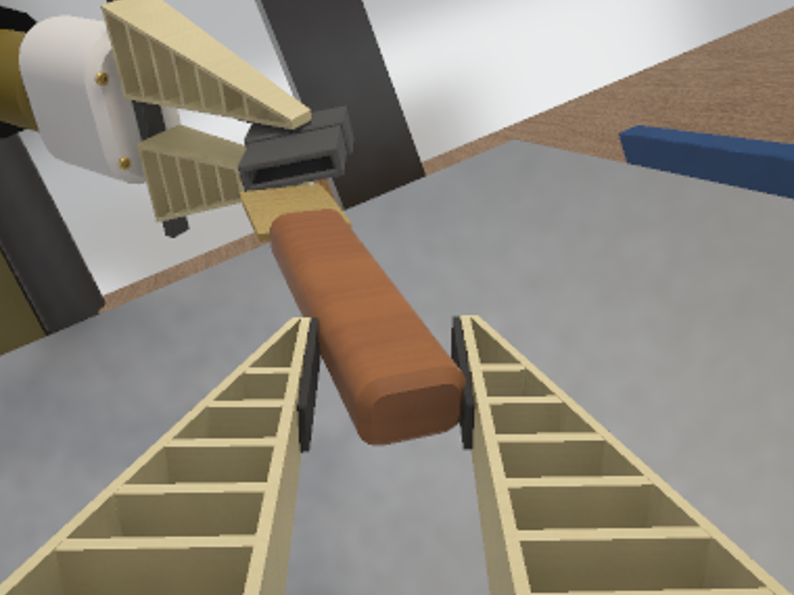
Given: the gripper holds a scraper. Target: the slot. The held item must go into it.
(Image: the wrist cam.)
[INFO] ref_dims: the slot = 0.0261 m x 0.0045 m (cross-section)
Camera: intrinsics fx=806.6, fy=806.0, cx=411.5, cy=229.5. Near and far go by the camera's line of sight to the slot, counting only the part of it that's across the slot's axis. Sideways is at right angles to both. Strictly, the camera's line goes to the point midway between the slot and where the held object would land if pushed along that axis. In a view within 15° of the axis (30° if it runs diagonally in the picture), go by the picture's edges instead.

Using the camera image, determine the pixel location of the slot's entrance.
[290, 171]
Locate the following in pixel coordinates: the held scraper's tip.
[279, 189]
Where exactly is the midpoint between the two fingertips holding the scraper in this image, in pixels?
[385, 337]
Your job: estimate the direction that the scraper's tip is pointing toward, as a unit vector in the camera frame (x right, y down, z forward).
[-0.32, -0.34, 0.88]
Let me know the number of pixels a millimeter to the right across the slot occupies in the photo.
3.3
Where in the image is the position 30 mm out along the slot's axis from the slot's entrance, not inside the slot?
[278, 209]
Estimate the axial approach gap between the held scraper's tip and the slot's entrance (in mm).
12.7
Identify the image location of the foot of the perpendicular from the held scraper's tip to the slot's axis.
[285, 186]
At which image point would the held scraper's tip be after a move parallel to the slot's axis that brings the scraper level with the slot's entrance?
[284, 174]
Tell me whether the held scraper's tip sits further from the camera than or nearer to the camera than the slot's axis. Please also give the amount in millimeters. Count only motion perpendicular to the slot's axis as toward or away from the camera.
1.5 mm further
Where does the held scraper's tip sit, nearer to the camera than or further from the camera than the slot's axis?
Further
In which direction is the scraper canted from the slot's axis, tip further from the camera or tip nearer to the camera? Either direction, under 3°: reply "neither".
Further
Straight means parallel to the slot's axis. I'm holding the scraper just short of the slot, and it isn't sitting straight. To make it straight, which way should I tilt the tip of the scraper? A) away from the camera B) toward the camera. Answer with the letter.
B
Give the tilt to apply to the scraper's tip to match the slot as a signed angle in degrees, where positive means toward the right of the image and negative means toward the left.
+15°
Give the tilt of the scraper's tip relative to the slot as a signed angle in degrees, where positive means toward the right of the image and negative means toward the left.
-15°
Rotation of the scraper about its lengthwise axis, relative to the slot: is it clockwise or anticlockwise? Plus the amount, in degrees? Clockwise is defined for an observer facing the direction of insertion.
12° clockwise
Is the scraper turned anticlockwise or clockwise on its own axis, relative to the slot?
Clockwise
